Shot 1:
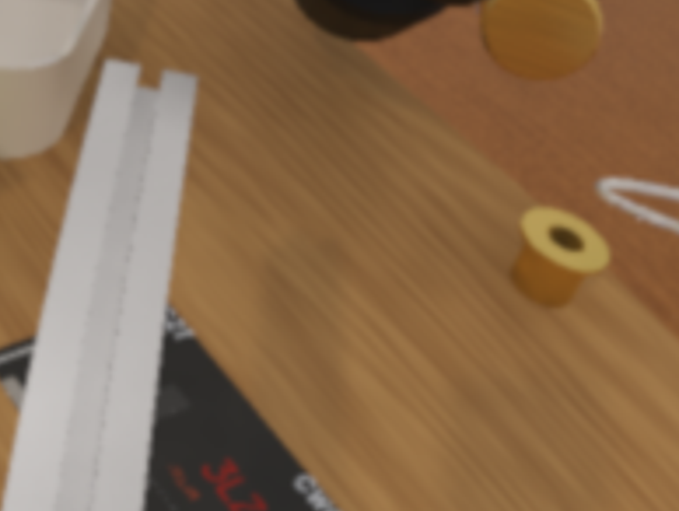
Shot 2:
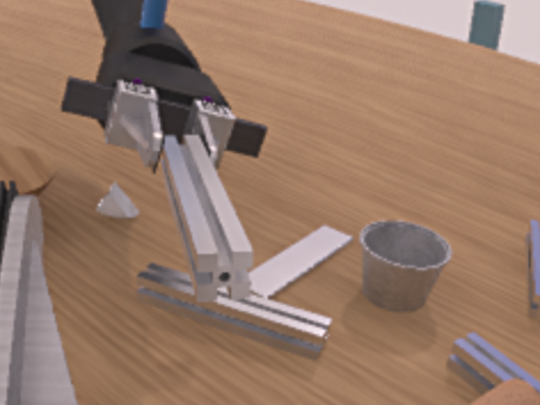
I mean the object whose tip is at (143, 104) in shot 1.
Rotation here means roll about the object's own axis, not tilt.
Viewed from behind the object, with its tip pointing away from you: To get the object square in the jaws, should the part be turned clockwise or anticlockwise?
anticlockwise
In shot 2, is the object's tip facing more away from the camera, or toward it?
toward
